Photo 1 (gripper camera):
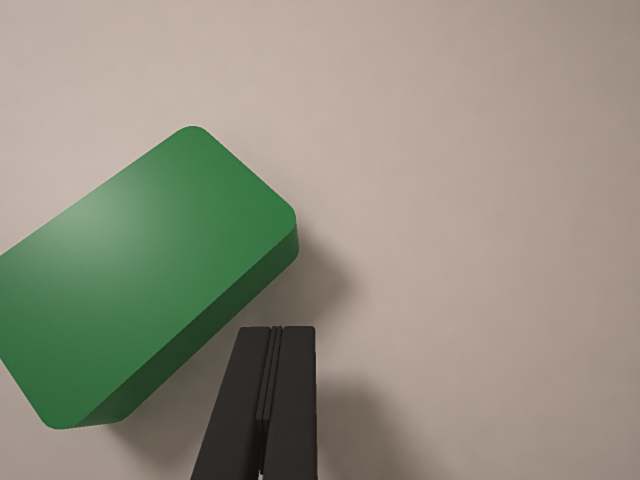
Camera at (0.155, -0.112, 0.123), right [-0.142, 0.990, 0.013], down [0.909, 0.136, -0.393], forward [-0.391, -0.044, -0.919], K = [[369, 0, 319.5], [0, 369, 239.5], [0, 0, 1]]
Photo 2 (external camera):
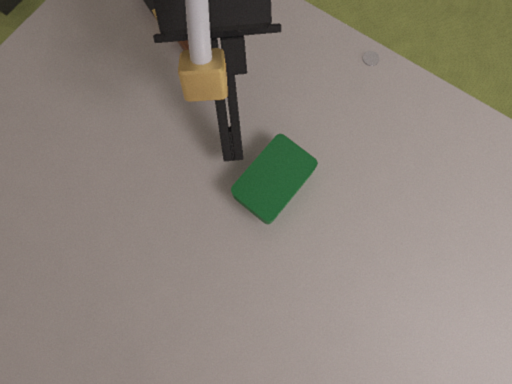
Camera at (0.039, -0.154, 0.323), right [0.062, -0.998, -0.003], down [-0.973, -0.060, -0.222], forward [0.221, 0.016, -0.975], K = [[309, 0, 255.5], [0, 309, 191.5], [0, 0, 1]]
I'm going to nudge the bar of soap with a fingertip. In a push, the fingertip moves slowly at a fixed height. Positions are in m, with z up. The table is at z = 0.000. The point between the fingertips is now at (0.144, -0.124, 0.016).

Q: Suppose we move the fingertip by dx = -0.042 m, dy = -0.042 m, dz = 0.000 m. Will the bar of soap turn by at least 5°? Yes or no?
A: Yes

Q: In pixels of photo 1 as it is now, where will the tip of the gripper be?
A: (174, 198)

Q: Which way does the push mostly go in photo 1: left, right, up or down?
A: up

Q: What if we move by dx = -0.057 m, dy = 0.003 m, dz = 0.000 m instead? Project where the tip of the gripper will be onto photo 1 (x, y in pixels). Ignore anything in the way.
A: (318, 177)

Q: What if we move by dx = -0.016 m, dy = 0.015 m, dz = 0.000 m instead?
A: (339, 301)

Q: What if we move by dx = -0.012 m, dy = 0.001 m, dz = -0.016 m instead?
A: (293, 317)

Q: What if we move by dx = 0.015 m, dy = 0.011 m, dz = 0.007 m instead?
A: (307, 414)
